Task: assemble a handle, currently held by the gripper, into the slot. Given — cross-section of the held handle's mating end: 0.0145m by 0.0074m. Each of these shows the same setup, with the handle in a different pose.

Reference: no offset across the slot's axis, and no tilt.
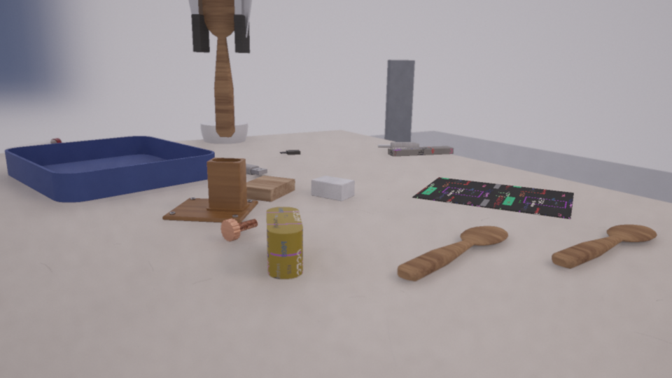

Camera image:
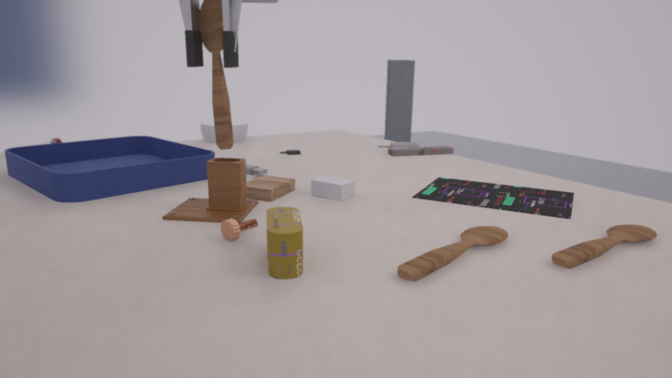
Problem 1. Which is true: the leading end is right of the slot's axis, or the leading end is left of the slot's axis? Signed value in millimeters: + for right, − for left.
-0.4
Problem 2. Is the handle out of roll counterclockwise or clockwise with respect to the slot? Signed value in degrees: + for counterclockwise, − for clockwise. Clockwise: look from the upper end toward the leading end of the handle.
-20.2
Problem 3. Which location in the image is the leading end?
[225, 149]
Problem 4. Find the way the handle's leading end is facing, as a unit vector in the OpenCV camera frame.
[0.07, 0.99, 0.11]

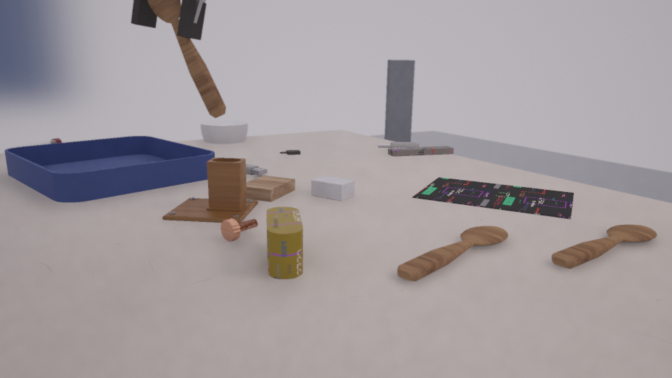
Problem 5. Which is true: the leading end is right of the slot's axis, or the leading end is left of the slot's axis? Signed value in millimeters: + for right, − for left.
-3.3
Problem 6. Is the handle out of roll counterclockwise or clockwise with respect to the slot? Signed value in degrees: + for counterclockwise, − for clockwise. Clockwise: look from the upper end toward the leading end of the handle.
-17.4
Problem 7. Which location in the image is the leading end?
[220, 116]
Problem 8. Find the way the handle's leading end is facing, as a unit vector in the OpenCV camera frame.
[0.40, 0.90, 0.18]

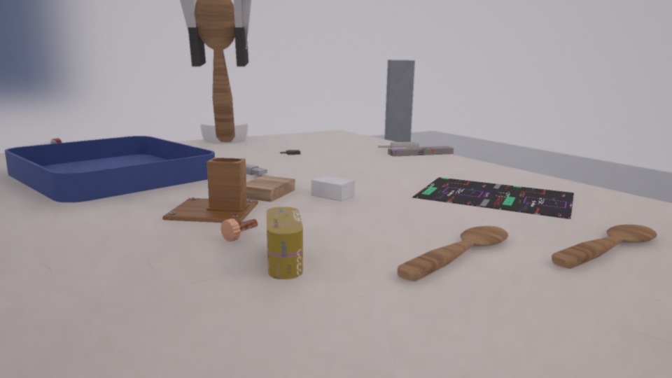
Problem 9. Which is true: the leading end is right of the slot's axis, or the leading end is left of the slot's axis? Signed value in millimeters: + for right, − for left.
+0.1
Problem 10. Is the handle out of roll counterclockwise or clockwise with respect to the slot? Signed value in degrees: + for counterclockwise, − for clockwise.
+11.1
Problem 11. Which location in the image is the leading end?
[226, 140]
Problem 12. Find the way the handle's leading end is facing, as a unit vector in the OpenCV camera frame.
[-0.06, 0.81, 0.58]

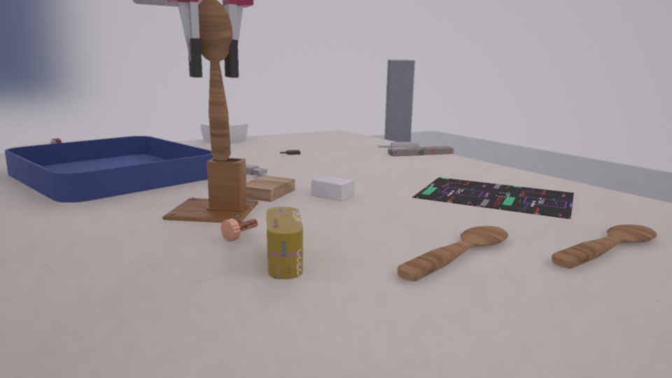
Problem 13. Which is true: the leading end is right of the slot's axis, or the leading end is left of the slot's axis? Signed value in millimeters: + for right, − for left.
-3.6
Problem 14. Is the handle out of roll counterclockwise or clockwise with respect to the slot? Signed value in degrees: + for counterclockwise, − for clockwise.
-1.0
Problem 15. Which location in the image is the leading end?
[221, 159]
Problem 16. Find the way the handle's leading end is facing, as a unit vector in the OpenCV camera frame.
[-0.02, 0.92, 0.39]

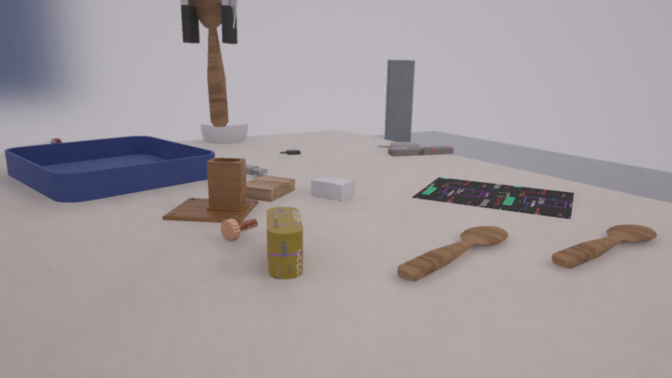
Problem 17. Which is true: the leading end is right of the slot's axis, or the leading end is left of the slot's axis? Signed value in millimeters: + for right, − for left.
-3.8
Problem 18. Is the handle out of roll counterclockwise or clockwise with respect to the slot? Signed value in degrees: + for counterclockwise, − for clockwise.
-13.7
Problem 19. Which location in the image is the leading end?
[220, 126]
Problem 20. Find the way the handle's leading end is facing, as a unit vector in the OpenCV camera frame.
[0.05, 0.99, 0.14]

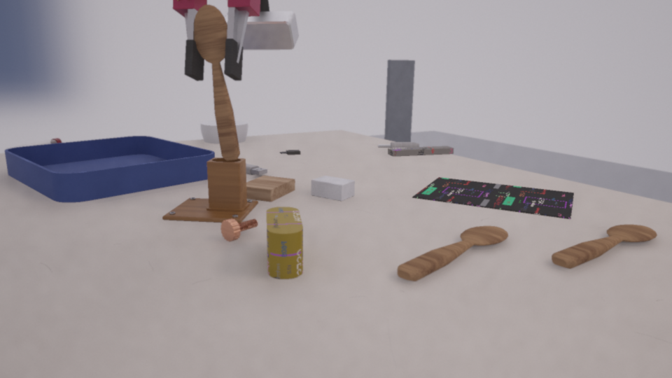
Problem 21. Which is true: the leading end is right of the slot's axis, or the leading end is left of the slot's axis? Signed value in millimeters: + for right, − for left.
+3.9
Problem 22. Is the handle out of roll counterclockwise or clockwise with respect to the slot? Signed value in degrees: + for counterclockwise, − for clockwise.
-6.5
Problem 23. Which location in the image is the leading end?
[231, 159]
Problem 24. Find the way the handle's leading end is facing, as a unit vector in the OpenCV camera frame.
[0.13, 0.98, 0.16]

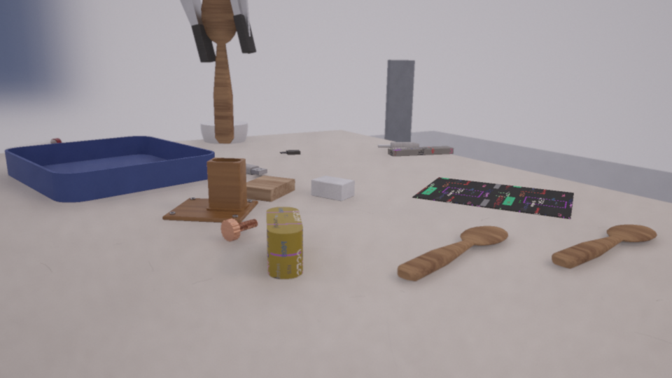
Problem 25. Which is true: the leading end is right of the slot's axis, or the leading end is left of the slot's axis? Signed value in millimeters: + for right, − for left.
-0.8
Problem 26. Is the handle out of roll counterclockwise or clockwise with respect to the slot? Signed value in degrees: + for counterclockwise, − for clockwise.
0.0
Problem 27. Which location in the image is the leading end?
[224, 143]
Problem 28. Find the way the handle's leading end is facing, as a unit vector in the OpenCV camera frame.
[-0.02, 0.97, 0.24]
